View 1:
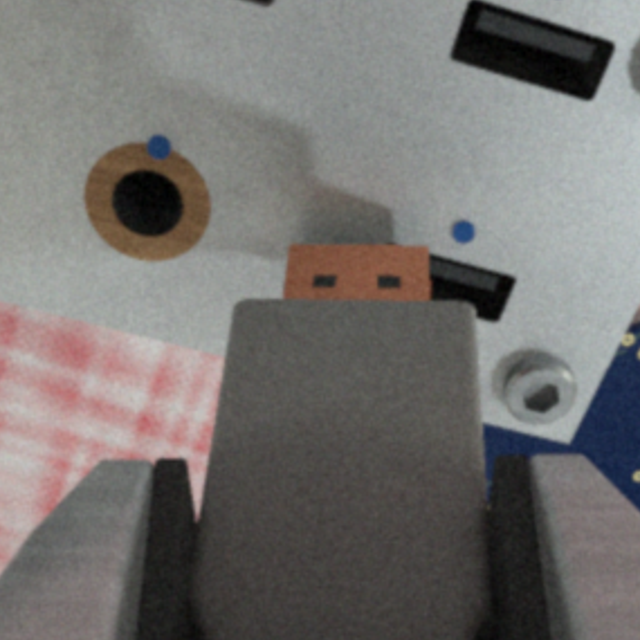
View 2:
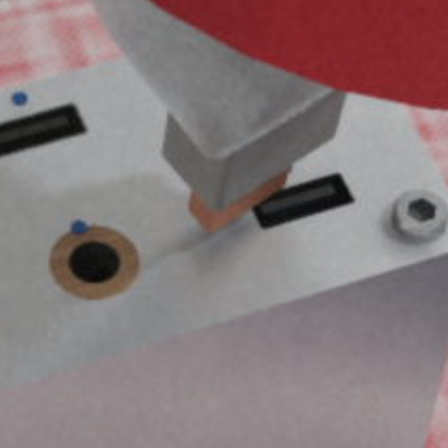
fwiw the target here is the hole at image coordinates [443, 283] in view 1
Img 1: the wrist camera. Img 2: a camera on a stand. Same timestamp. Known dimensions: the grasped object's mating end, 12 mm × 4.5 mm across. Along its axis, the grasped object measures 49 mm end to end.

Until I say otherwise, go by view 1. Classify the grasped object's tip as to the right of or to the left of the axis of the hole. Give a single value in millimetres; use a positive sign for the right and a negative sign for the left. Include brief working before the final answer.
Tip at (358, 265), hole at (443, 283)
Gap along the axis ≈ 3.1 mm
Pushed straight in, it lands at (358, 249)
Its miss has a component of 82.5 px to the left
Scale that way ≈ 11.2 px/mm
Offset = 82.5 / 11.2 = 7.4 mm
Final answer: -7.4

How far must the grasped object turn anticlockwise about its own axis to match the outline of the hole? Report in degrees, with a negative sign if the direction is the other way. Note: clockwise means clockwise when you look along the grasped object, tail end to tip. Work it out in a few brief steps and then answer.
Across its tip, its midline runs from (289, 265) to (428, 266)
Matched to the hole, that would run from (291, 247) to (424, 283)
So it's rolled about 17° anticlockwise
Final answer: -17

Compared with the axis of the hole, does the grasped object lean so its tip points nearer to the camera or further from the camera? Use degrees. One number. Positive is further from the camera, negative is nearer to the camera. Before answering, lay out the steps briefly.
If it were straight, the grasped object would be seen about 27° from end-on
It's seen about 33° from end-on
Its tail end leans 33 - 27 = 6° further from the camera, so its tip points nearer to the camera
Final answer: -6

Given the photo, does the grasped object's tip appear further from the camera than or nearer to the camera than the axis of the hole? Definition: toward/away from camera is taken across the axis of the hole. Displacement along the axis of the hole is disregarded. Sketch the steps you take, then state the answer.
View 1: tip at (358, 265), hole at (443, 283)
View 2: tip at (236, 197), hole at (301, 200)
Let g be the gap along the axis, d the offset away from view 1's camera, and s the offset to the right in view 1
s ≈ -7.4 mm
In view 1 it looks -2.5 mm out along the axis: 0.48 g + 0.88 d + 0.06 s = -2.5
In view 2 it looks -0.8 mm out along the axis: 0.6 g - 0.49 d + 0.63 s = -0.8
Solving: g = 3.1 mm, d = -4.0 mm
Final answer: Nearer

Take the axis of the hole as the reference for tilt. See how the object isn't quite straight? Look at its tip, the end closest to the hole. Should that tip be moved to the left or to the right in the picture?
Left

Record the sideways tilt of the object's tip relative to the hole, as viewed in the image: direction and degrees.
Right, 2°
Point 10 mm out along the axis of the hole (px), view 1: (450, 340)
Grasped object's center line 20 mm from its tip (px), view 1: (351, 415)
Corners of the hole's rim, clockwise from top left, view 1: (385, 240), (518, 277), (498, 324), (369, 289)
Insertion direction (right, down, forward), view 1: [0.01, -0.65, 0.76]
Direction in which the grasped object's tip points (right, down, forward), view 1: [0.04, -0.73, 0.68]
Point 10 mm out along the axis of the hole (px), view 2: (309, 150)
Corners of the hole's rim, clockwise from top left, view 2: (246, 199), (339, 171), (356, 202), (262, 230)
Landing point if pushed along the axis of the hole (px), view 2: (234, 212)
